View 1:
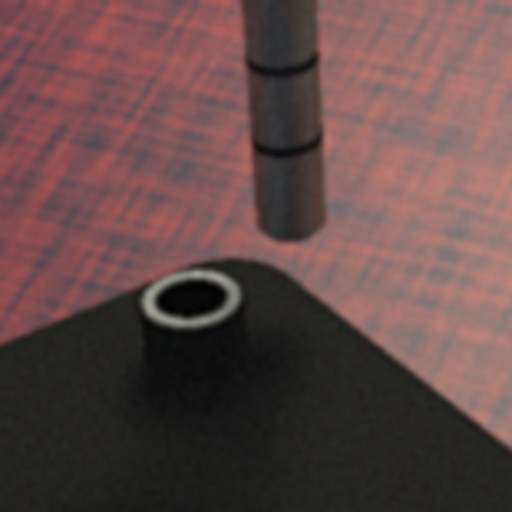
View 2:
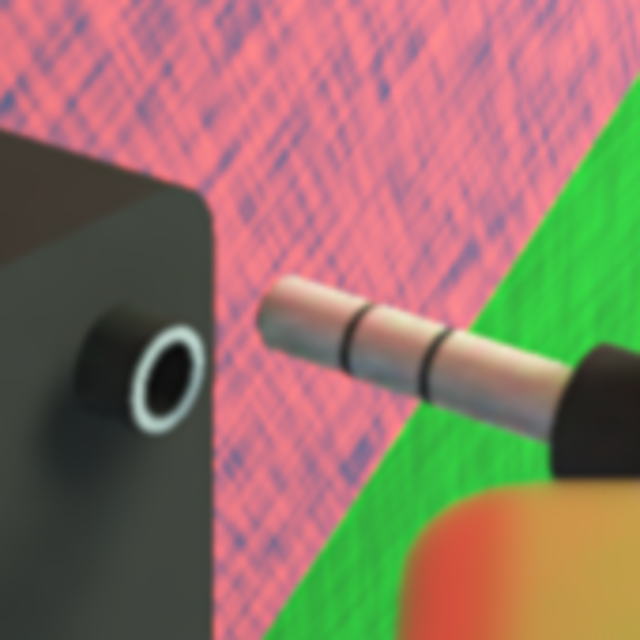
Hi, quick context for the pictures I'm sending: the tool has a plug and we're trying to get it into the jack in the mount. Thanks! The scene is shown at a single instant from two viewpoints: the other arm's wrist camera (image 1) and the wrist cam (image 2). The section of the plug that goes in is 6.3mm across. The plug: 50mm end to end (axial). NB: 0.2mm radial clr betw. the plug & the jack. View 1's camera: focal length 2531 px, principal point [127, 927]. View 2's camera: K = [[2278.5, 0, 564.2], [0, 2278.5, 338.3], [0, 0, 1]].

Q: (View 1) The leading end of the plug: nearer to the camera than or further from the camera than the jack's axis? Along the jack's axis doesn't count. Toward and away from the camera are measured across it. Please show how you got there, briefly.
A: View 1: tip at [291, 230], jack at [191, 298]
View 2: tip at [271, 310], jack at [168, 379]
Let g be the gap along the axis, d the offset away from view 1's camera, and s the offset to the right in view 1
s ≈ 9.4 mm
In view 1 it looks 5.1 mm out along the axis: 0.84 g + 0.54 d - 0.01 s = 5.1
In view 2 it looks -8.3 mm across the axis (down is positive): -1.0 d - 0.07 s = -8.3
Solving: g = 1.3 mm, d = 7.6 mm
Answer: further

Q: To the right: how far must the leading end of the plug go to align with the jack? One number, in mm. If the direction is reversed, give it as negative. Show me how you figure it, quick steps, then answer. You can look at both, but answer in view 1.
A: Tip at [291, 230], jack at [191, 298]
Gap along the axis ≈ 1.3 mm
Pushed straight in, it lands at [292, 242]
Its miss has a component of 104.9 px to the right
Scale that way ≈ 11.19 px/mm
Offset = 104.9 / 11.19 = 9.4 mm
Answer: -9.4
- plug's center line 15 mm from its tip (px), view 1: [283, 75]
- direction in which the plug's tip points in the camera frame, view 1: [0.10, 0.68, 0.72]
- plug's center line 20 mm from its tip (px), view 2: [476, 378]
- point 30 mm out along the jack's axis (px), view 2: [490, 495]
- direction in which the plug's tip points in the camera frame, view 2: [-0.87, -0.28, 0.42]
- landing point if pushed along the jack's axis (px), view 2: [259, 306]

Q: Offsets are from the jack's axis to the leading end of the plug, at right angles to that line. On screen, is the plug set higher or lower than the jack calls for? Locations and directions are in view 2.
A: higher

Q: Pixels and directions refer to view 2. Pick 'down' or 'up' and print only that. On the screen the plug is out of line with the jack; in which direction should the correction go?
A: down
